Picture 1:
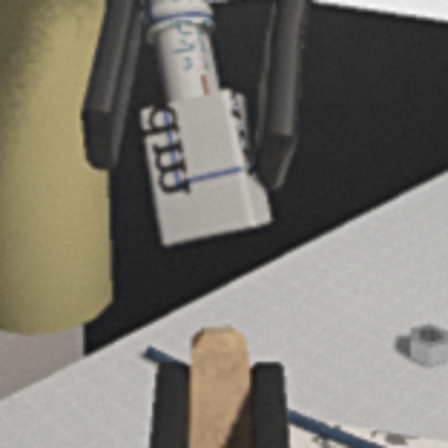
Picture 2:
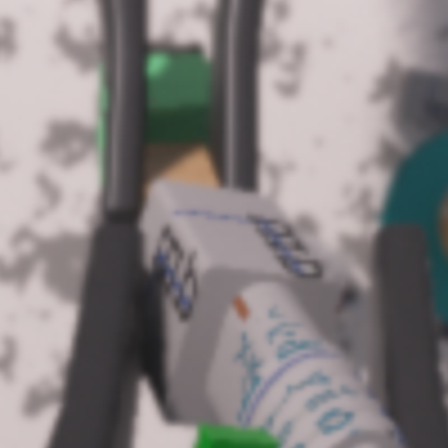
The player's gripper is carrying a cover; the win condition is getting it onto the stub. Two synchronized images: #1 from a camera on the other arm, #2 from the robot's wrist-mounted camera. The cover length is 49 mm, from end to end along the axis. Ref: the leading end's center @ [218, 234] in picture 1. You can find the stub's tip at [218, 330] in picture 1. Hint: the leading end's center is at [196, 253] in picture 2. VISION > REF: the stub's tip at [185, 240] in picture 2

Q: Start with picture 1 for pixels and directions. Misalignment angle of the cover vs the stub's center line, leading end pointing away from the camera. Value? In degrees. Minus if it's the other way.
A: -7
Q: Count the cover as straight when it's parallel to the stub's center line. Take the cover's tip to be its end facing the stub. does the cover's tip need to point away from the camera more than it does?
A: yes
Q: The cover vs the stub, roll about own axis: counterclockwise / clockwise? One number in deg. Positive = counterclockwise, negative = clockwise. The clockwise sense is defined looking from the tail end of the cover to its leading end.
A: -15
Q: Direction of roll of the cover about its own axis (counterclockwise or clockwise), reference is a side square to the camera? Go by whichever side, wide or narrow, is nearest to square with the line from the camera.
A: Clockwise
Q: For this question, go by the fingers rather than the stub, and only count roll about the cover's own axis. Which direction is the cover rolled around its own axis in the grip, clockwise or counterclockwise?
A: Clockwise
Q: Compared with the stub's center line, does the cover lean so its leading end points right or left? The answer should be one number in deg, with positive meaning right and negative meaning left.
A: 10
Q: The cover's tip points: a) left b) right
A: b
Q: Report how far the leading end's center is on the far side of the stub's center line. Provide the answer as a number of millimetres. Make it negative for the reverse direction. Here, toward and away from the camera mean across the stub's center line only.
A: -2.9
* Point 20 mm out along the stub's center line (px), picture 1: [216, 175]
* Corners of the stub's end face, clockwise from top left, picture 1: [203, 327], [233, 326], [234, 333], [203, 334]
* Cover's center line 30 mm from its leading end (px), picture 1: [177, 17]
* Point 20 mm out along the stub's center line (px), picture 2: [205, 317]
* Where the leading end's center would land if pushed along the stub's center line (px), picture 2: [185, 211]
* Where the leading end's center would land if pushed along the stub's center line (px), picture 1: [220, 335]
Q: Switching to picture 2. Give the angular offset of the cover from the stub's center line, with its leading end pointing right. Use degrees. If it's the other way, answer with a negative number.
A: -8
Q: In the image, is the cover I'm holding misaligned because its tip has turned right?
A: No
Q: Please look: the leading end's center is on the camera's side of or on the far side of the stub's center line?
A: Camera's side
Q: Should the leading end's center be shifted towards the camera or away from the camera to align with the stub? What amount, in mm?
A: Away, 2.8 mm
